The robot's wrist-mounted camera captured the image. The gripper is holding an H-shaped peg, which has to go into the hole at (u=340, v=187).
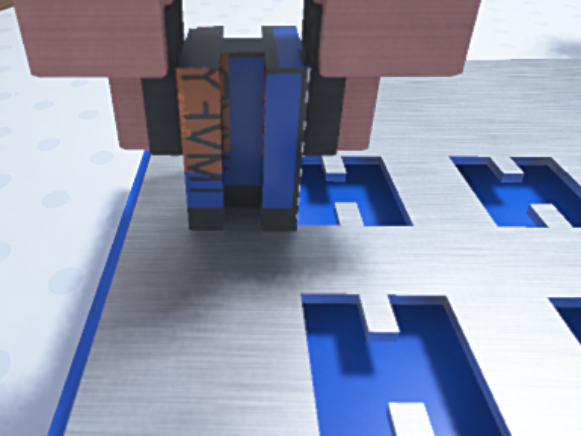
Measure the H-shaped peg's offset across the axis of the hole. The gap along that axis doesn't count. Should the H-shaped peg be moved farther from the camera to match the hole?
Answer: Yes
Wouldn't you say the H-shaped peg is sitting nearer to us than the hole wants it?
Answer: Yes
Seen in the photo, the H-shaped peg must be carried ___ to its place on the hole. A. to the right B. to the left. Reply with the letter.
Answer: A
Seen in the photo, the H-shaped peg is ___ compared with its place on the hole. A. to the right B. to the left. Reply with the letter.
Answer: B
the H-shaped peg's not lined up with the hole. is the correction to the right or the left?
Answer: to the right
